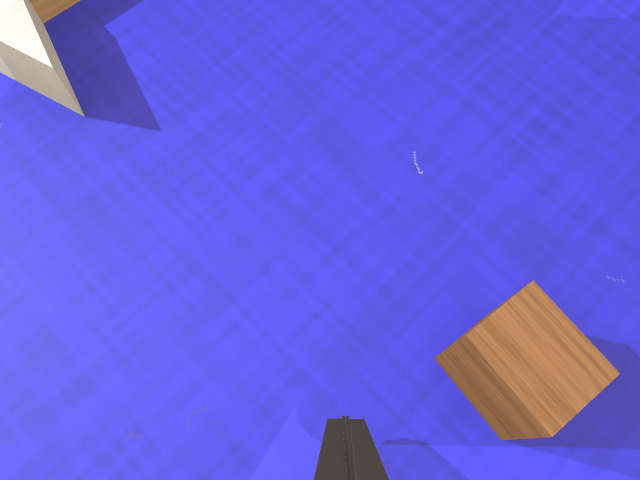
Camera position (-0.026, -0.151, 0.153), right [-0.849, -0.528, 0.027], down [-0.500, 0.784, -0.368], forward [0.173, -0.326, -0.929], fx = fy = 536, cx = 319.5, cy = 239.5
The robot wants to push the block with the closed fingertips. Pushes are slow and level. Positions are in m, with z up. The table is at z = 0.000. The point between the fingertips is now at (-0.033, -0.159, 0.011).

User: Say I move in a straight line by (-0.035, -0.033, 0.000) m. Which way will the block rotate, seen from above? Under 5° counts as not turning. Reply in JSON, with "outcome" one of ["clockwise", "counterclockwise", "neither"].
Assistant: {"outcome": "counterclockwise"}
